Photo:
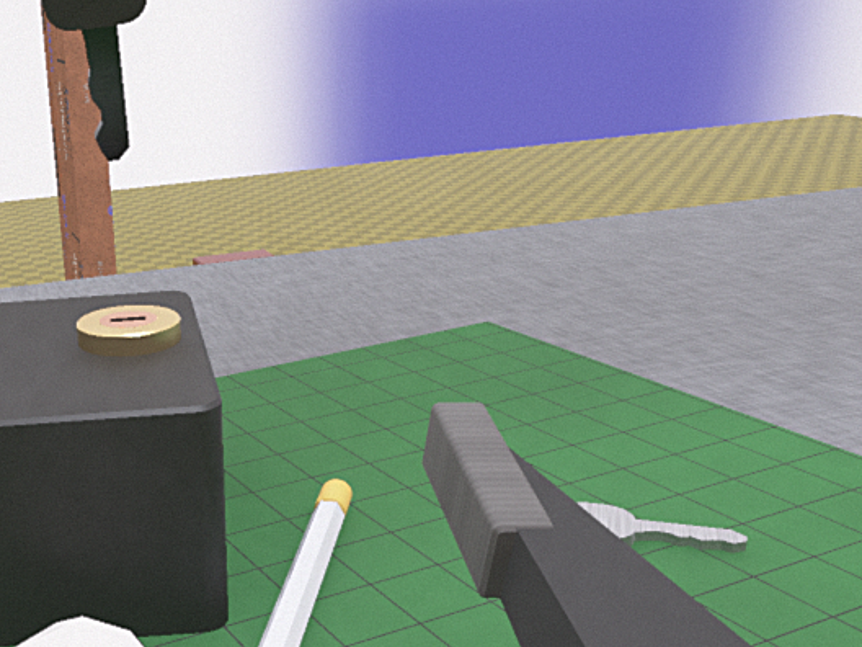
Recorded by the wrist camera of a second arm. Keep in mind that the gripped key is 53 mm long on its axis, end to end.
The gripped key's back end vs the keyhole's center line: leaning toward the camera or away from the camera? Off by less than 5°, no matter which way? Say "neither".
Toward

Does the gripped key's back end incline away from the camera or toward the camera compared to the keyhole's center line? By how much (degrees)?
Toward, 20°

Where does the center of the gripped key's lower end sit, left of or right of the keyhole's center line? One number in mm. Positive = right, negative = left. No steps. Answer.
-0.9

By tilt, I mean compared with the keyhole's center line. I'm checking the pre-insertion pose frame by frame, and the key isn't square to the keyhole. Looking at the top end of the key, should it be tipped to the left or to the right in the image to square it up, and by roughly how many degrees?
To the right, about 2°
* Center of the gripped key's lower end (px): (113, 158)
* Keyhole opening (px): (128, 319)
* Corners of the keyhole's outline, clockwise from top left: (110, 318), (146, 316), (146, 319), (110, 322)
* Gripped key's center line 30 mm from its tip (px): (98, 29)
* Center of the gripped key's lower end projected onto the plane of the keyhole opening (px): (124, 316)
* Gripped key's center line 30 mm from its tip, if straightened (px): (103, 18)
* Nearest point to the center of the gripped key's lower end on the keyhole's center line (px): (117, 159)
